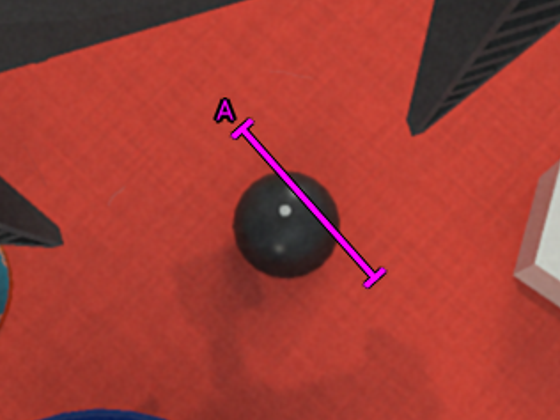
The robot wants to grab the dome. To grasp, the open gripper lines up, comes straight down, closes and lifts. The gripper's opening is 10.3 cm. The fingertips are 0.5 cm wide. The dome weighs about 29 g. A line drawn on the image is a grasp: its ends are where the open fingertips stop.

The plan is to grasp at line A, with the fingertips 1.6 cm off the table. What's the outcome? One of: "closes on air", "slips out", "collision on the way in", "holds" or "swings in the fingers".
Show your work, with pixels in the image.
Open fingertips: [242, 128] and [374, 277]
Way in: clear.
The fingers overlap it by 1.1 cm from their tips.
They meet a corner or a slope.
That's too steep for friction to hold.
Answer: slips out
